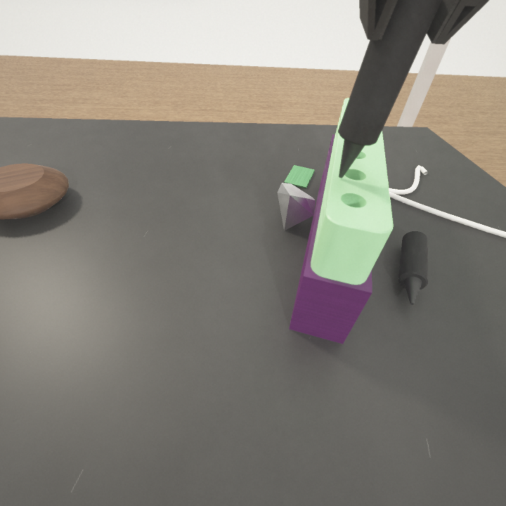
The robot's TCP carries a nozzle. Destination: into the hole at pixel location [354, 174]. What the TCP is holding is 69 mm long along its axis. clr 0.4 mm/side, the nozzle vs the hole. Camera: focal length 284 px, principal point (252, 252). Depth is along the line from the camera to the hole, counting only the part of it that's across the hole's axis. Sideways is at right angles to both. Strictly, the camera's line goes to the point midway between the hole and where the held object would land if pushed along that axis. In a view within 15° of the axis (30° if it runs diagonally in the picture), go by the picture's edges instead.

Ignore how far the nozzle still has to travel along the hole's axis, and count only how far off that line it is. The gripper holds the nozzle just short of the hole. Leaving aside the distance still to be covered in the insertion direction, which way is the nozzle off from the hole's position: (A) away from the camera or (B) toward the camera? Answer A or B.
B
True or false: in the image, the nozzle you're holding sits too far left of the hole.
True
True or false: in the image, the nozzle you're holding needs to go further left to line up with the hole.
False
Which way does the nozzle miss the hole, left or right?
left
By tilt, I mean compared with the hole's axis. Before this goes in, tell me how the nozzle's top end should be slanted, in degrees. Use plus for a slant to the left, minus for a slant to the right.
+5°
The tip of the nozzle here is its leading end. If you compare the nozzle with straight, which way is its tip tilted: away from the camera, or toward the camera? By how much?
Toward the camera, 2 degrees
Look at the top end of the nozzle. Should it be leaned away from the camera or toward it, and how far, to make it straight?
Toward the camera, 2 degrees
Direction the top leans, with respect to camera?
Away from the camera.
